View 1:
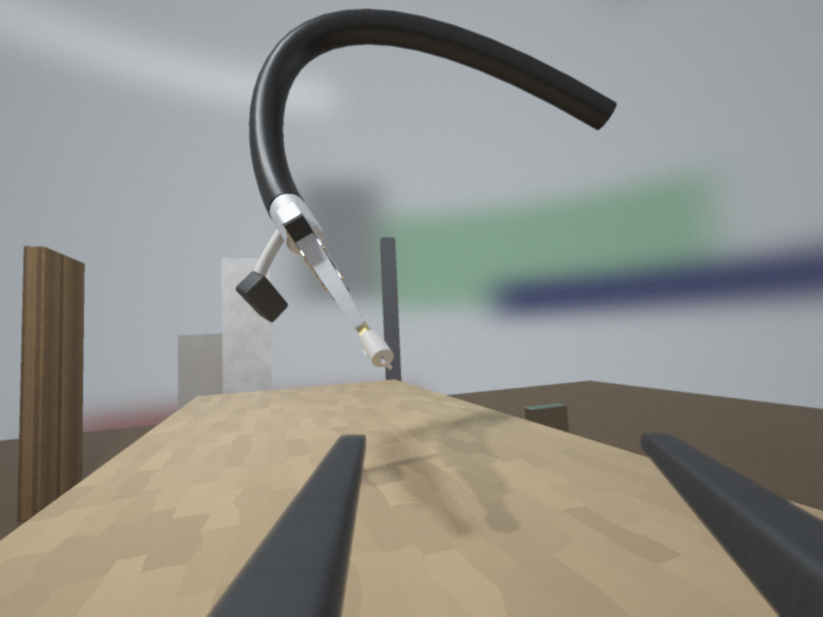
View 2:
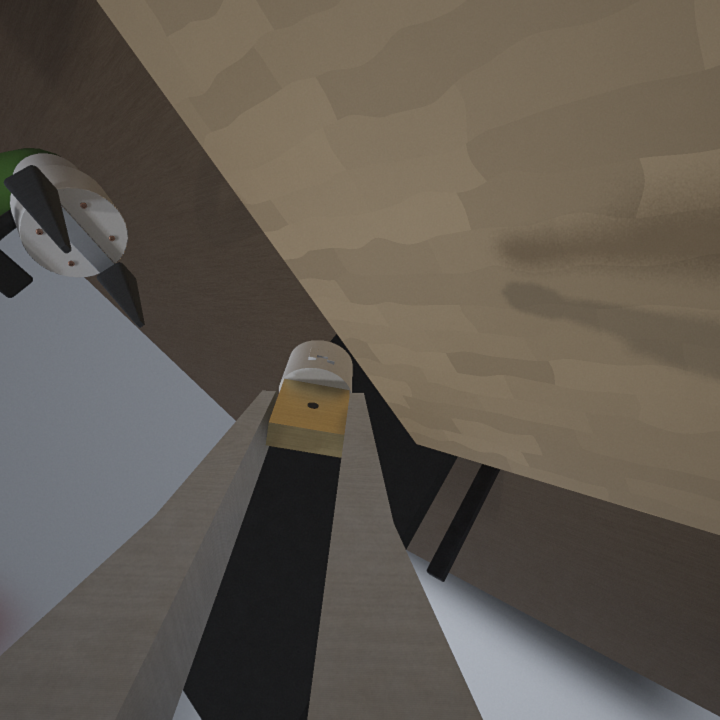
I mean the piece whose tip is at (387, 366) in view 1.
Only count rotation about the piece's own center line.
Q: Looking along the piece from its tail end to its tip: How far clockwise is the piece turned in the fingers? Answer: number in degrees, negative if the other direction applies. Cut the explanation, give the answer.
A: +11
